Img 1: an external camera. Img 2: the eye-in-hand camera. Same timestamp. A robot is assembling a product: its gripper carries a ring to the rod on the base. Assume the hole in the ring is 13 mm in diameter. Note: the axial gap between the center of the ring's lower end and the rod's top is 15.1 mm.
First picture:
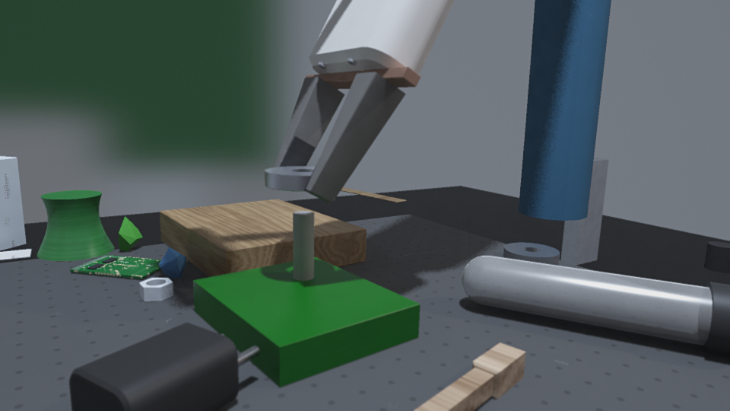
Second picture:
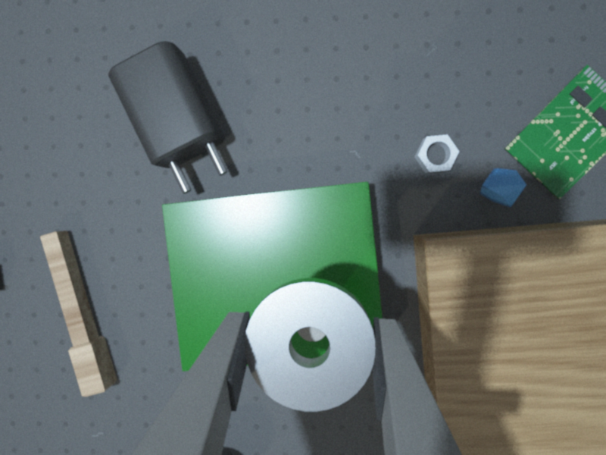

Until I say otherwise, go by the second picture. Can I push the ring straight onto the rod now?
Yes. It's lined up and straight, so guide it straight on.
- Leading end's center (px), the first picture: (303,185)
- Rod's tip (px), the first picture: (303,213)
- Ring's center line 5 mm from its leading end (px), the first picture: (303,176)
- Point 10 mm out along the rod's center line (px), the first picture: (303,194)
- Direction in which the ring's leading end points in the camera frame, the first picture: [-0.02, 0.98, 0.19]
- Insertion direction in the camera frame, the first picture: [-0.03, 0.98, 0.19]
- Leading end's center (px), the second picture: (310,339)
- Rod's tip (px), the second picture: (312,325)
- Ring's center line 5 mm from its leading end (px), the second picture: (309,344)
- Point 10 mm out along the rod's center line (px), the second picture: (310,334)
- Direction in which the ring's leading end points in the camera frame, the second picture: [0.06, -0.04, 1.00]
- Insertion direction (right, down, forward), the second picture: [0.06, -0.04, 1.00]
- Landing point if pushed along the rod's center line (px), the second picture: (312,325)
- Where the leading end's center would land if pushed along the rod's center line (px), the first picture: (303,213)
